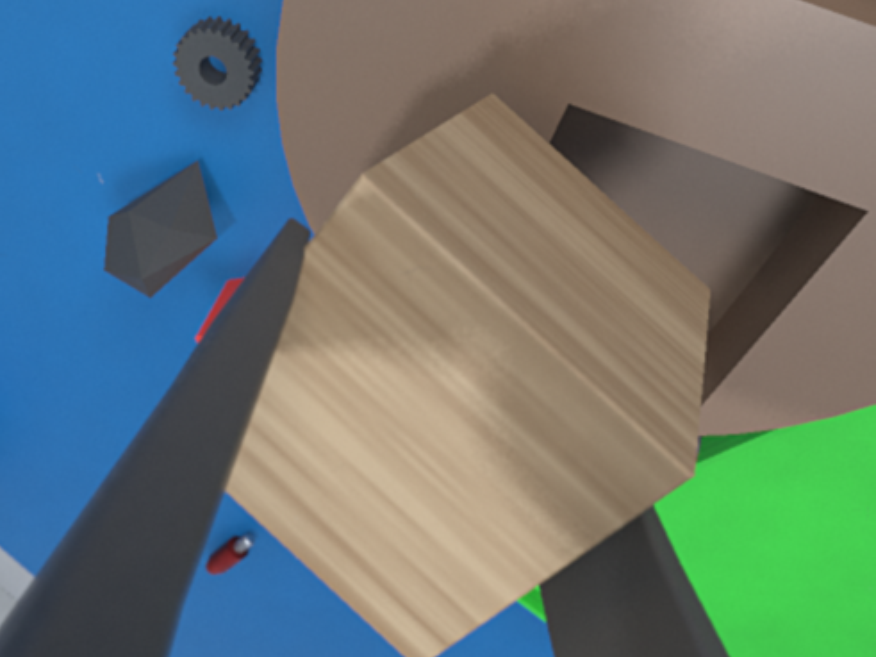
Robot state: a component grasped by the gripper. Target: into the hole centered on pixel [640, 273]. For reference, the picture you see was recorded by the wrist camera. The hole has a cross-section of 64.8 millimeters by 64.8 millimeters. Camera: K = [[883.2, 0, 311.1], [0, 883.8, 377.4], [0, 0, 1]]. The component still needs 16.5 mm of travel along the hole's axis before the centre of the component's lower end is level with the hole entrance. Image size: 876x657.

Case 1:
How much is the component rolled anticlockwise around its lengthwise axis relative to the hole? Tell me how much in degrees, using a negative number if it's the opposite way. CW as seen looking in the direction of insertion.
-17

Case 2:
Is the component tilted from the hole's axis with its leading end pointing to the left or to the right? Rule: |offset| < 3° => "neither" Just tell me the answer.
right

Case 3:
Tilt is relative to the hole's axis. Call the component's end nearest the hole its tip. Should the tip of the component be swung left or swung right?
It should be swung left.

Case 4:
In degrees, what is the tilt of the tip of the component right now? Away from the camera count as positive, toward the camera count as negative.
+17°

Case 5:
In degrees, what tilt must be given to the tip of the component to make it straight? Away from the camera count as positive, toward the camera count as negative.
-17°

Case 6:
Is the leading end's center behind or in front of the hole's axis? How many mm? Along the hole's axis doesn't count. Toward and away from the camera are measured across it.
in front, 5.3 mm

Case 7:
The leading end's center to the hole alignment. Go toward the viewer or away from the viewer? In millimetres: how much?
away, 5.3 mm
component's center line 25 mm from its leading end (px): (476, 329)
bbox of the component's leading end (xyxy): [330, 92, 710, 454]
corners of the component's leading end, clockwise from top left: (493, 92), (710, 288), (512, 454), (330, 288)
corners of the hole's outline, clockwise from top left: (568, 103), (869, 211), (697, 410), (460, 323)
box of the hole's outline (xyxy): [460, 103, 869, 410]
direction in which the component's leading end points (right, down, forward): [0.40, -0.41, 0.82]
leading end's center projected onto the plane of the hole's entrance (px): (511, 246)
